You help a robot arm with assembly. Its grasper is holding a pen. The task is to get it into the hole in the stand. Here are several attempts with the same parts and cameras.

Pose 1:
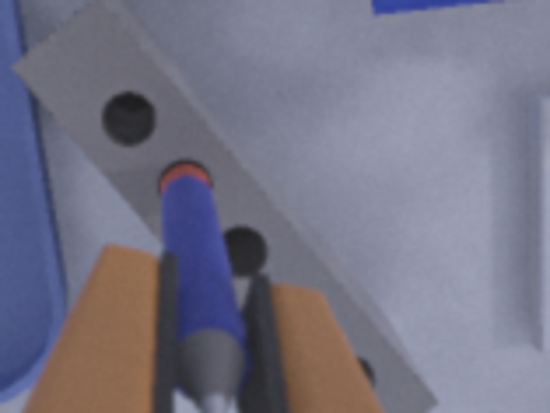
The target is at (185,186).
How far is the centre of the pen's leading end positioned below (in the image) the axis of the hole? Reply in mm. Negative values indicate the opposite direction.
0.0

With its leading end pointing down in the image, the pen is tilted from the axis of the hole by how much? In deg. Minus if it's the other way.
0

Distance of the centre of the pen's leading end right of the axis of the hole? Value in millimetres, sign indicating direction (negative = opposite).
0.0

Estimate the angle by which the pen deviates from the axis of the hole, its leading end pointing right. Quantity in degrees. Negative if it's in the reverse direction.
0
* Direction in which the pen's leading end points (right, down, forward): [-0.04, -0.10, 0.99]

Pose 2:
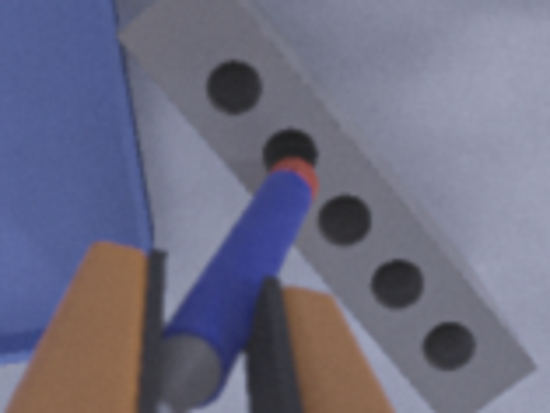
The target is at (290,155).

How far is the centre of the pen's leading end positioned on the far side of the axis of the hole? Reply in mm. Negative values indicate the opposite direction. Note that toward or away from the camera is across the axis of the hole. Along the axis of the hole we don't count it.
4.6

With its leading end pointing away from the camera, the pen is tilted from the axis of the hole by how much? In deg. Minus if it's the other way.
8

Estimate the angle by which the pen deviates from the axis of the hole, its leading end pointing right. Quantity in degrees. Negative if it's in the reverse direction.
12
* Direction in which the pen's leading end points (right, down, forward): [0.23, -0.13, 0.96]

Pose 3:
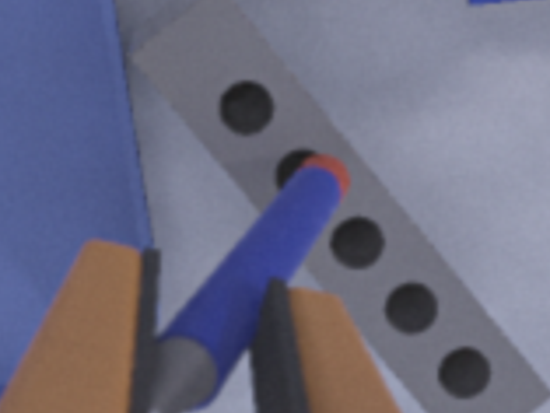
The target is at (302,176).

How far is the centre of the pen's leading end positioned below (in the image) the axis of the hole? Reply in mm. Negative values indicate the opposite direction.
-0.3

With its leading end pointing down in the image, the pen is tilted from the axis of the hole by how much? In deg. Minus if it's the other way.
-3

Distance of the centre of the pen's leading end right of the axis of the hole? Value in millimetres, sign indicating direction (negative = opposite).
3.8

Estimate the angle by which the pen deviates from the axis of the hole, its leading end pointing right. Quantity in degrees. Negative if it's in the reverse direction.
20
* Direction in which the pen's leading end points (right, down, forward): [0.30, -0.15, 0.94]

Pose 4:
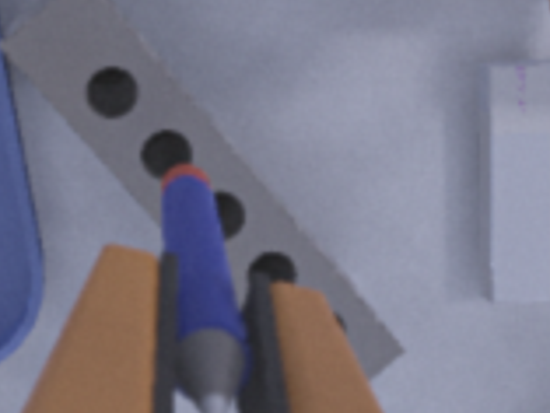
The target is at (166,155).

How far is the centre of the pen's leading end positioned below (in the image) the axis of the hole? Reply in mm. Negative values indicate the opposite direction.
3.3

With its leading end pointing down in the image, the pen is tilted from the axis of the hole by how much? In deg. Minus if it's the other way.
1

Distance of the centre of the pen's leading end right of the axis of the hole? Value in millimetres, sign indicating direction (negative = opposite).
2.3

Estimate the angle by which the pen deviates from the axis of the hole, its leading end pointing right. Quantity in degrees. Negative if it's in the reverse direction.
4
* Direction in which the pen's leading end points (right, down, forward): [-0.04, -0.10, 0.99]

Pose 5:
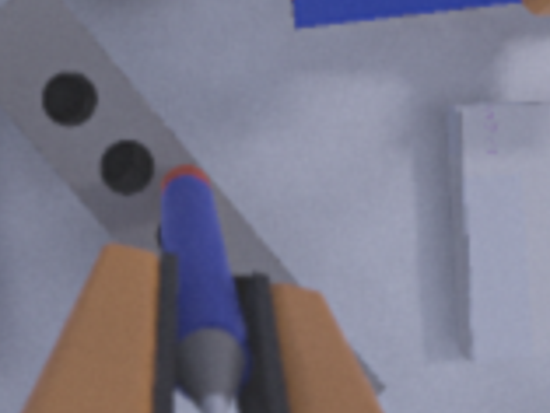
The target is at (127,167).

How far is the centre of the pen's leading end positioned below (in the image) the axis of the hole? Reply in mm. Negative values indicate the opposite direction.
3.8

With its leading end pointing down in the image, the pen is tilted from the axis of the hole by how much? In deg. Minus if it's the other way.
-8

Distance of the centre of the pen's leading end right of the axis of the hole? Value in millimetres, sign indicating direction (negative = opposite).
10.4

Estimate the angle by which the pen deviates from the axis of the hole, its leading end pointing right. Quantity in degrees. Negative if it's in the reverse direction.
7
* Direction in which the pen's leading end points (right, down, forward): [-0.04, -0.10, 0.99]

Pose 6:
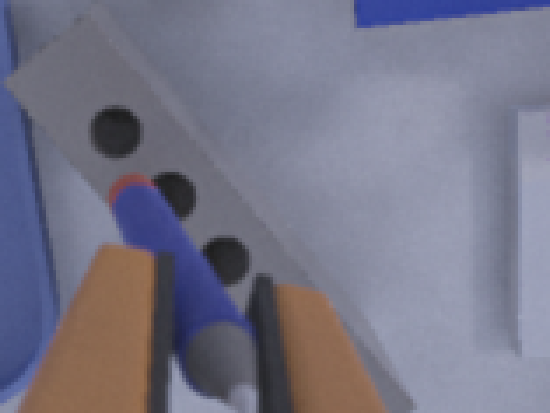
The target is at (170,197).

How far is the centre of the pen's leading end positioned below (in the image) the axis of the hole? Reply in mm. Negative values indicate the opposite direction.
-2.1

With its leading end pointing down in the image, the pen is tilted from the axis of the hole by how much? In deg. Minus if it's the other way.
1

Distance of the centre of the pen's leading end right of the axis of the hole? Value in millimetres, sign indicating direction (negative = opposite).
-6.9

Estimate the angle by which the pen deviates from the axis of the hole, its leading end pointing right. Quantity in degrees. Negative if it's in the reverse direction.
-8
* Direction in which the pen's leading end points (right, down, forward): [-0.18, -0.08, 0.98]

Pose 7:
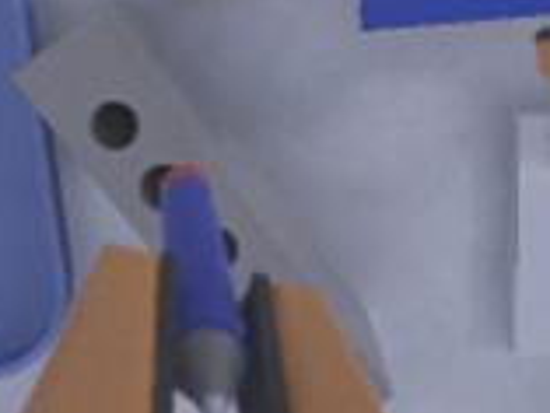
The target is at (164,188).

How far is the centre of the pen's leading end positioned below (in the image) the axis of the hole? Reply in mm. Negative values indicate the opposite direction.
-5.3

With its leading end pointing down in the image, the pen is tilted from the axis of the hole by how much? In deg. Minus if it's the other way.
1

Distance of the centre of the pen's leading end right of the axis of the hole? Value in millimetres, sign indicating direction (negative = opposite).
5.3

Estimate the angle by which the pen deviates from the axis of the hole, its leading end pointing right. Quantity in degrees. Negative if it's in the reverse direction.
-5
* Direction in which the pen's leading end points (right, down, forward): [-0.04, -0.10, 0.99]

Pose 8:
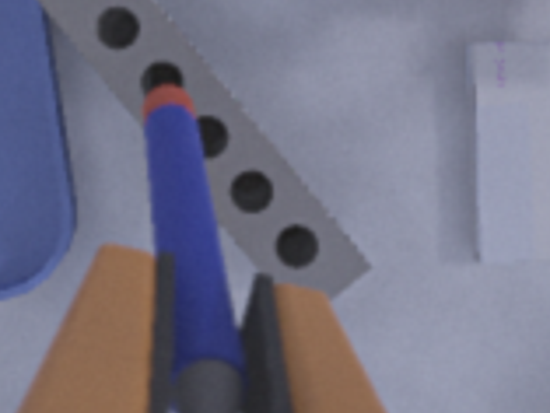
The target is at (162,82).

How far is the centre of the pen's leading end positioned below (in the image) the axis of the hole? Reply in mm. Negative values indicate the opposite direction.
3.0

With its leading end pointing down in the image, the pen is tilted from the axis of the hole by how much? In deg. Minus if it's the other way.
-19

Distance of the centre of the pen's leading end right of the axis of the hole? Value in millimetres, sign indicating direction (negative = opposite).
3.4

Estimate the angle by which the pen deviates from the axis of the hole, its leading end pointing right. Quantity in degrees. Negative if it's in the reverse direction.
-5
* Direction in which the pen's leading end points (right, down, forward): [-0.08, -0.33, 0.94]
